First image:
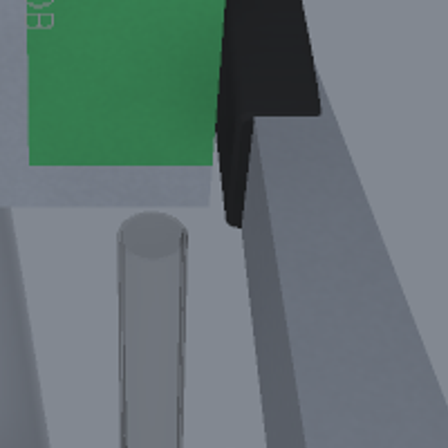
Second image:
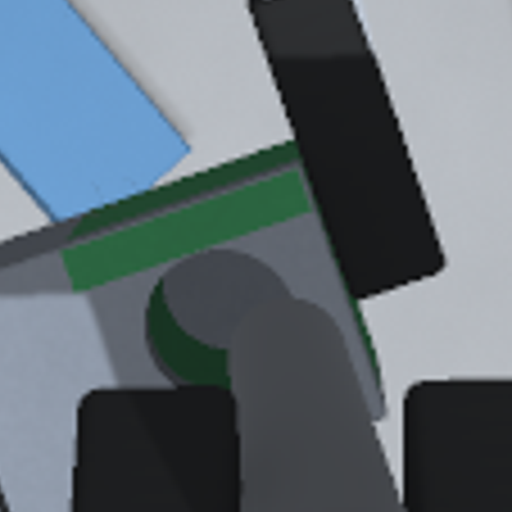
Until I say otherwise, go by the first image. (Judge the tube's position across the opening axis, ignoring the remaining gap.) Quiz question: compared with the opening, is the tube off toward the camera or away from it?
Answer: Away from it

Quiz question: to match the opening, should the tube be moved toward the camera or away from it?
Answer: Toward it

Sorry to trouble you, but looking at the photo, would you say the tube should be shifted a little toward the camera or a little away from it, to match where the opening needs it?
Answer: toward

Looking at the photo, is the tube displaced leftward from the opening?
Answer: No

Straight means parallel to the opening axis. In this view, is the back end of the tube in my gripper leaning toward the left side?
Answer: No

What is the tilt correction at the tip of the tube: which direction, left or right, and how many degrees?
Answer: Right, 2°

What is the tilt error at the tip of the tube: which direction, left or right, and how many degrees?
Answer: Left, 2°
